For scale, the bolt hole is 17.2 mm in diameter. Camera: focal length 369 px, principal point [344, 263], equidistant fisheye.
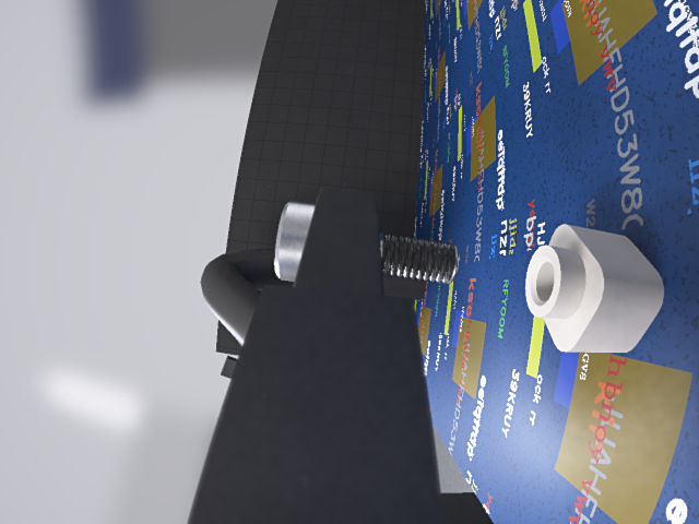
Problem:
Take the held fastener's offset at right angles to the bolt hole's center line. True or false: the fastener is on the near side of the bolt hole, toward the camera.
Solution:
True
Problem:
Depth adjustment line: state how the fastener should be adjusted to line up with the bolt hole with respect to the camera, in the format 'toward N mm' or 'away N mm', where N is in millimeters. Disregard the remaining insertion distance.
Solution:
away 4.1 mm
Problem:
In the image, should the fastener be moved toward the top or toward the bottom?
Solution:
Bottom
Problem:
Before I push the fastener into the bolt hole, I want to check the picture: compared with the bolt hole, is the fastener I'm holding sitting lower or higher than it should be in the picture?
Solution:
higher
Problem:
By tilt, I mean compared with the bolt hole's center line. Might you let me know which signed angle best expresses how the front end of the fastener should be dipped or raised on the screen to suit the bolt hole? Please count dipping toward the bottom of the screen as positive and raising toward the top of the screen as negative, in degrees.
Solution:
-2°
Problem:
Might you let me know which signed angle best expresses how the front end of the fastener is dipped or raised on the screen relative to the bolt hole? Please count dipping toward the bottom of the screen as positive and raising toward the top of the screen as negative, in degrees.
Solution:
+2°
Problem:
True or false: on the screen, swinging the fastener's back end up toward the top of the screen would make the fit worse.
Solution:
True
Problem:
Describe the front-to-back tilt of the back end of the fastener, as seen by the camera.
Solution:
Leaning toward the camera
